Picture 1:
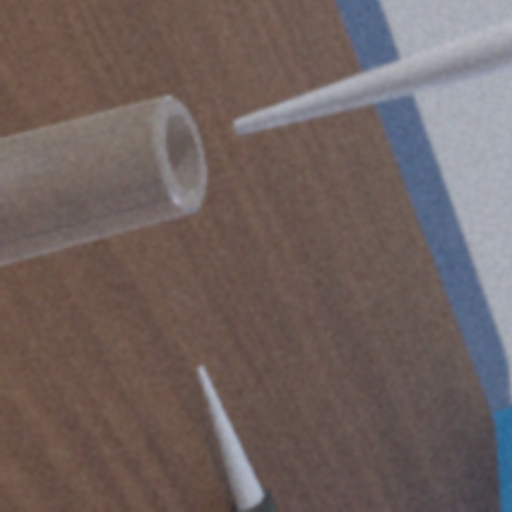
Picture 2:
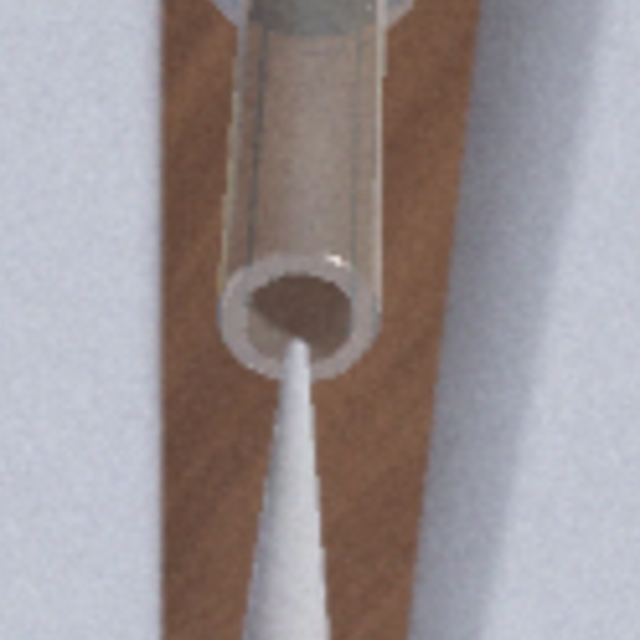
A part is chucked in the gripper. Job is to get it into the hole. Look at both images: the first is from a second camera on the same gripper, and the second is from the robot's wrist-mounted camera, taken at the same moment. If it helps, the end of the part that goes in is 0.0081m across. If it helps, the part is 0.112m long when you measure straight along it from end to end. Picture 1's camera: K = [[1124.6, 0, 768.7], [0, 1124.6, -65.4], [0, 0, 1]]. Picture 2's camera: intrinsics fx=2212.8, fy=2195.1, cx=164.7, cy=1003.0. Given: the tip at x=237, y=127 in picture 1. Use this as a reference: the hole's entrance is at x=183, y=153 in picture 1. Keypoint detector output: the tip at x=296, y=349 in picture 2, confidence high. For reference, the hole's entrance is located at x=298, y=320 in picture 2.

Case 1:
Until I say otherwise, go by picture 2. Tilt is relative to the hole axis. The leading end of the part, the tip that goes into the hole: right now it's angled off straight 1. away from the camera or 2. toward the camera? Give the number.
1

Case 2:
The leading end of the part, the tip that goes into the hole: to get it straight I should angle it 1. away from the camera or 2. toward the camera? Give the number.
2

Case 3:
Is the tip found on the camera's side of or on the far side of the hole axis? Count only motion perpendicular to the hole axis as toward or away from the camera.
camera's side

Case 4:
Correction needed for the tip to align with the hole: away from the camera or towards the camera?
away
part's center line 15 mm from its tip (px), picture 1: x=370, y=87
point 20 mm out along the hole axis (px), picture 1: x=363, y=105
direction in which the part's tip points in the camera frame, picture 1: [-0.95, 0.28, -0.12]
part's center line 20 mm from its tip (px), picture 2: x=290, y=511
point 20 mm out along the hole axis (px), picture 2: x=291, y=488
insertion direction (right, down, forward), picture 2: [0.06, -0.83, 0.56]
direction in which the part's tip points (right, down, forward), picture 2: [0.06, -0.79, 0.61]
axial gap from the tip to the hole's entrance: 6.9 mm
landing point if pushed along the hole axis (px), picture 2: x=299, y=293
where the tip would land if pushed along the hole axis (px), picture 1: x=173, y=144

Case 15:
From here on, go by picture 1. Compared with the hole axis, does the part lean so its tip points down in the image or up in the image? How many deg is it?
2° down

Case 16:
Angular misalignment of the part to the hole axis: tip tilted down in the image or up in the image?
down
